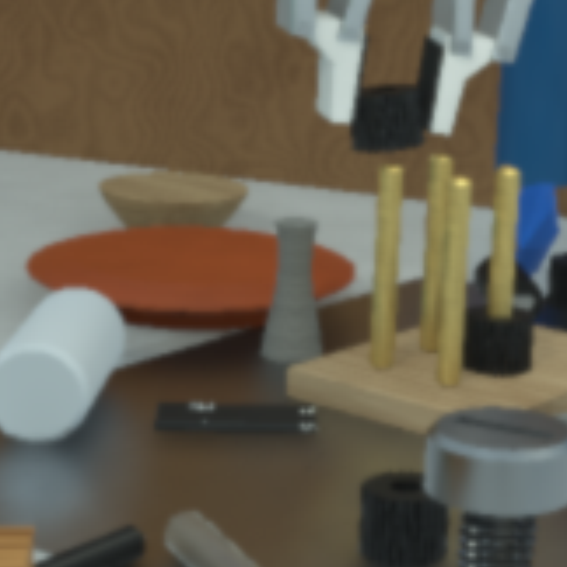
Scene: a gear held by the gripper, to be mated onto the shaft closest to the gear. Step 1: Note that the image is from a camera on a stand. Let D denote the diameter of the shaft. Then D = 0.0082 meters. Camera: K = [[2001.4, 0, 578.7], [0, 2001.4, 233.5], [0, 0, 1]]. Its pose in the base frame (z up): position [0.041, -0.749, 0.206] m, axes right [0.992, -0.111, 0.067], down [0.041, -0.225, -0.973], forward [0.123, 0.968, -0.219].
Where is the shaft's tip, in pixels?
(391, 165)
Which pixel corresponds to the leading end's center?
(388, 145)
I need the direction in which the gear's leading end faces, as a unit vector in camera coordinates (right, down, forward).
[0.08, 0.97, 0.23]
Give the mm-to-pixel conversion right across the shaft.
3.1
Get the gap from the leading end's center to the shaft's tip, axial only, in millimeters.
5.2 mm
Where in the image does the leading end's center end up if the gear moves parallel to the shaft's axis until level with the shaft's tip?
(387, 161)
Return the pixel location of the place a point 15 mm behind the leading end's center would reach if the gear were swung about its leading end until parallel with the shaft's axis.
(390, 101)
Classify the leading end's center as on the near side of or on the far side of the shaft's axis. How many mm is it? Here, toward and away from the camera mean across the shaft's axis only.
Can't tell exactly from this view: somewhere between 8.0 mm to the near side and 17.0 mm to the far side. A closer look or another angle would help.
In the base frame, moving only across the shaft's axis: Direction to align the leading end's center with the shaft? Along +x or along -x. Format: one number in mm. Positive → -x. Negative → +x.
-0.9
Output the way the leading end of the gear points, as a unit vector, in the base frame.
[0.14, 0.00, -0.99]
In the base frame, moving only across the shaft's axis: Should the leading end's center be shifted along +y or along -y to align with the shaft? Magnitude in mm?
Hard to tell from this view: probably between 18.0 mm -y and 7.0 mm +y. I'd look again from closer, or from another side.
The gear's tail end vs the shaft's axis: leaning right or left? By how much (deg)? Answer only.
Left, 8°
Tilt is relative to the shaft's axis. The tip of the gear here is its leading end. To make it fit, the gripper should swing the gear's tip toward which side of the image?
Left
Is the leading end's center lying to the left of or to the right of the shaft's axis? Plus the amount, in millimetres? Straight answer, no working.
Left, 1.1 mm
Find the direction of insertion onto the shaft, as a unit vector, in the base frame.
[0.00, 0.00, -1.00]
